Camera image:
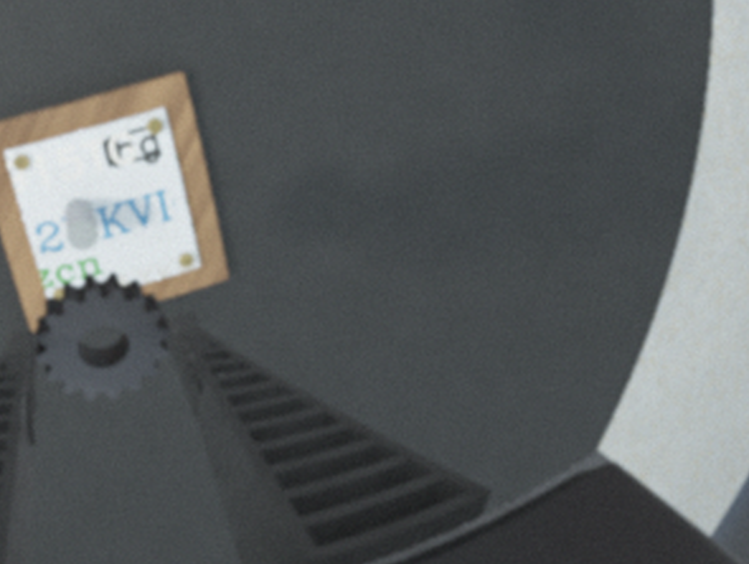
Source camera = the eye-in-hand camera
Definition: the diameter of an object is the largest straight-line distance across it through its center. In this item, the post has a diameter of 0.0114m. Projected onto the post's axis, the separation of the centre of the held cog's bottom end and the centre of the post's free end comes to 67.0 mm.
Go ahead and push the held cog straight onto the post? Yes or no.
Yes. It's lined up and straight, so push it straight on.
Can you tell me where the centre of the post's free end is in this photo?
[82, 235]
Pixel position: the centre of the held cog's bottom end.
[100, 328]
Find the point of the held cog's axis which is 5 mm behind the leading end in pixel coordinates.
[101, 337]
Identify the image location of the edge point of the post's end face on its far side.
[85, 250]
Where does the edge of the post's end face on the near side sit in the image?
[80, 220]
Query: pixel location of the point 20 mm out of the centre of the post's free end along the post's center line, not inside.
[86, 257]
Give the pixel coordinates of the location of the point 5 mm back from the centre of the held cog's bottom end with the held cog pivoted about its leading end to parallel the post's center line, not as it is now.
[102, 338]
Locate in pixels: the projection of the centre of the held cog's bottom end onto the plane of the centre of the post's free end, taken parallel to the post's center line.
[82, 235]
